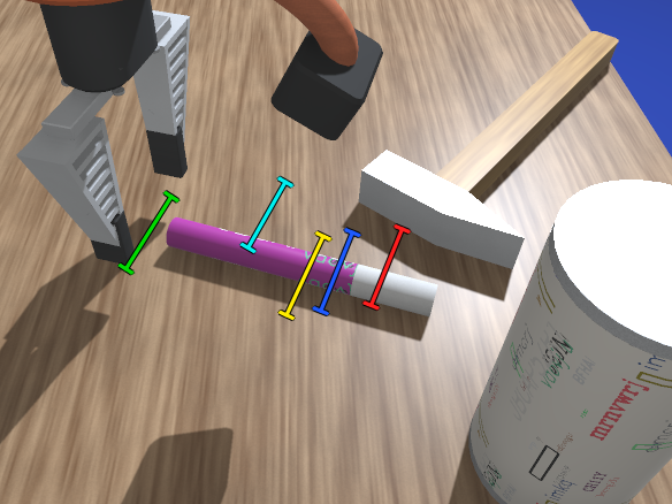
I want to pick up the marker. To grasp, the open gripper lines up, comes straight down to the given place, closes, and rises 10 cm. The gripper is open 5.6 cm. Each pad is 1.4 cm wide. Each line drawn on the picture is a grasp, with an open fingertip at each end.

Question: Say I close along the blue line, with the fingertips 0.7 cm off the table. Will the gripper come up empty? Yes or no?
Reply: No
